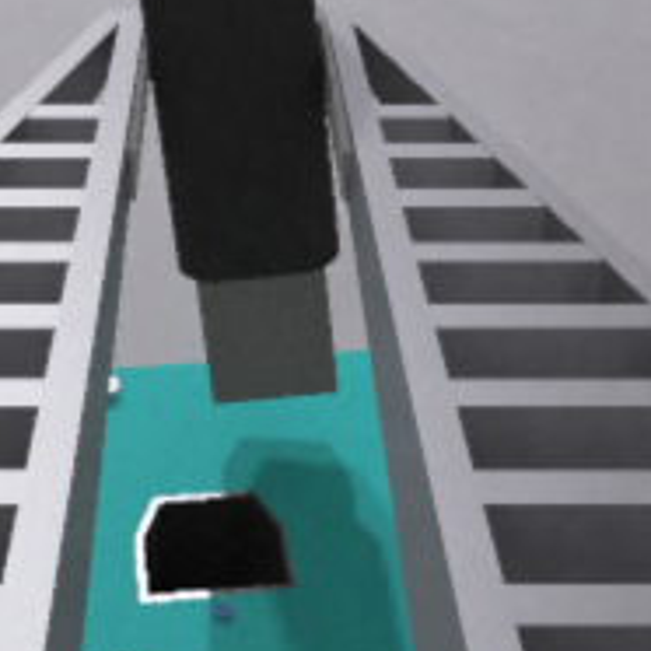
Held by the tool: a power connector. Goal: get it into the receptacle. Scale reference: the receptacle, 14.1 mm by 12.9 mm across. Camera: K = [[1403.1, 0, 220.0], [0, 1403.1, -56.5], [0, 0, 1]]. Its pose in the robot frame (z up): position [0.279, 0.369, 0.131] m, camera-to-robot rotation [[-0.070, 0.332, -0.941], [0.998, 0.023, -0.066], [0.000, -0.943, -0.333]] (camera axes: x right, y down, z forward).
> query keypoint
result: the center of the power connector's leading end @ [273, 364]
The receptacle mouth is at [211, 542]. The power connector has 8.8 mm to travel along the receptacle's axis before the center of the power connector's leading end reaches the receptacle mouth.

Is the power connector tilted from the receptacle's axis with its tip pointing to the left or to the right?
right
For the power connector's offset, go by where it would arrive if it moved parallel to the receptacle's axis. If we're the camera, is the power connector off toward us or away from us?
away from us
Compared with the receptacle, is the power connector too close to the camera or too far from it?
Too far
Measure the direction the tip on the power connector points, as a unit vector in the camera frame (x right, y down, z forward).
[0.11, 0.94, 0.33]
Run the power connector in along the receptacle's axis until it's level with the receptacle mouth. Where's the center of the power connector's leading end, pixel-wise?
[272, 430]
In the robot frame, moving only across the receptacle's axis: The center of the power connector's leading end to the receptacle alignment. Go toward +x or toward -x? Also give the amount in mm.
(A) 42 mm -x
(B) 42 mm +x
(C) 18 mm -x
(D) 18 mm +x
D
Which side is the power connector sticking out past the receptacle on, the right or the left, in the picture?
right
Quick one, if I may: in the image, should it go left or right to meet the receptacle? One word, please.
left
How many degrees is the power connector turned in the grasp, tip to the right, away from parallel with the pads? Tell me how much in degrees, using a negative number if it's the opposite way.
7
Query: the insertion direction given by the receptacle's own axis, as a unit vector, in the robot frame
[0.00, 0.00, -1.00]
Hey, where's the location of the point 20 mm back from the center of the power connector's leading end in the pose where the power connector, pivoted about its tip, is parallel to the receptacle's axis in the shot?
[276, 207]
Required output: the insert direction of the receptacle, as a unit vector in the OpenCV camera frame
[0.00, 0.94, 0.33]
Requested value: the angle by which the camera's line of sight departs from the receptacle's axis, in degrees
47
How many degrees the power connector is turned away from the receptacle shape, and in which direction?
7° clockwise
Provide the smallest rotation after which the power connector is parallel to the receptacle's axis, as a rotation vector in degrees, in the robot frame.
[-7, -1, 0]
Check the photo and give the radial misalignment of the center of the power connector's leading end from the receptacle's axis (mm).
19
